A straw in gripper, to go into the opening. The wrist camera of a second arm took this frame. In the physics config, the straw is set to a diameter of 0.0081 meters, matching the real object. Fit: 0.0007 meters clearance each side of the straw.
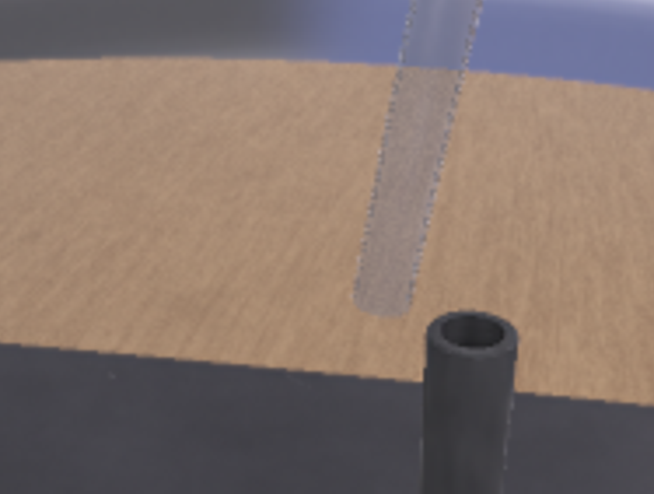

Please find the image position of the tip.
(381, 301)

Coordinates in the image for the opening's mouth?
(472, 331)

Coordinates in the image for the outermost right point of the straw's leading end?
(410, 306)

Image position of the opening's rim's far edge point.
(472, 315)

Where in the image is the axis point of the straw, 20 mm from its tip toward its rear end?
(408, 169)

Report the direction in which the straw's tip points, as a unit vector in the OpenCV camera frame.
[-0.21, 0.76, 0.61]

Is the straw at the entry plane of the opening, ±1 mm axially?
no

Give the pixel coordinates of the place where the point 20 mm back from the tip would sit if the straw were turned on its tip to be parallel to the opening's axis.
(384, 163)

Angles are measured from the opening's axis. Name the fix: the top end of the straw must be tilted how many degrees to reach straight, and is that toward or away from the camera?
4 degrees away from the camera

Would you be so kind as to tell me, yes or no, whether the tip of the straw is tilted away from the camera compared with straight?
Yes

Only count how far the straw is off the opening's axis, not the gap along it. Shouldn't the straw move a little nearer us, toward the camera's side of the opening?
No
